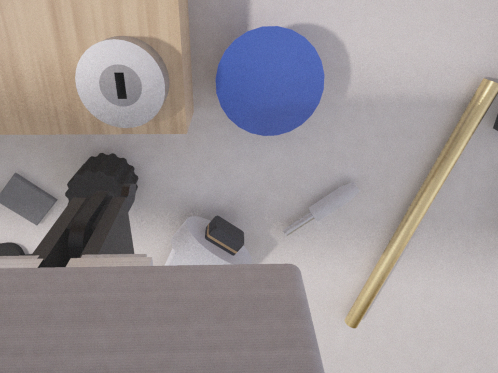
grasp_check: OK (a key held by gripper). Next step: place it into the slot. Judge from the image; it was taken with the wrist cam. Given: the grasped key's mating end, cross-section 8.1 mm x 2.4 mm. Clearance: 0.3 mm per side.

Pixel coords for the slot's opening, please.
(120, 85)
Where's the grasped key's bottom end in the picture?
(132, 186)
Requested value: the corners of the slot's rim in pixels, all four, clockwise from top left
(114, 72), (123, 72), (127, 98), (117, 98)
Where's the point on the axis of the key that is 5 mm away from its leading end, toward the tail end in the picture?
(128, 193)
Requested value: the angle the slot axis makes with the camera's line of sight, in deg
19.7°
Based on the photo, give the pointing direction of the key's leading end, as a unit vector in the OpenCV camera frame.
[0.00, -0.44, 0.90]
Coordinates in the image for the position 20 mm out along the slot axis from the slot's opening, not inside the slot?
(103, 101)
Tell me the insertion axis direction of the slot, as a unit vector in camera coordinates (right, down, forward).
[-0.04, -0.45, 0.89]
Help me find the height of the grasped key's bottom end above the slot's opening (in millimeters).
8.9 mm
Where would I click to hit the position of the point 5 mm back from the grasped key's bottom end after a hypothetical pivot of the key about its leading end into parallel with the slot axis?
(129, 193)
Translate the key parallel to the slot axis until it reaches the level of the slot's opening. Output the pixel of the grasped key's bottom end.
(137, 176)
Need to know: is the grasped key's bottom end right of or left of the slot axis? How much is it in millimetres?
right, 1.5 mm
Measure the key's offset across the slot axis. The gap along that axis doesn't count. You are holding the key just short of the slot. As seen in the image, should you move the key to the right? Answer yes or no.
No
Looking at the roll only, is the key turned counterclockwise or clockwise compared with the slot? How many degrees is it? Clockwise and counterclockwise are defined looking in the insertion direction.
clockwise, 3.2°
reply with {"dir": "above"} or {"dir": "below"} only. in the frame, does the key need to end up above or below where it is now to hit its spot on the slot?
{"dir": "above"}
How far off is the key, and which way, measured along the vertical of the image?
33.7 mm toward the bottom
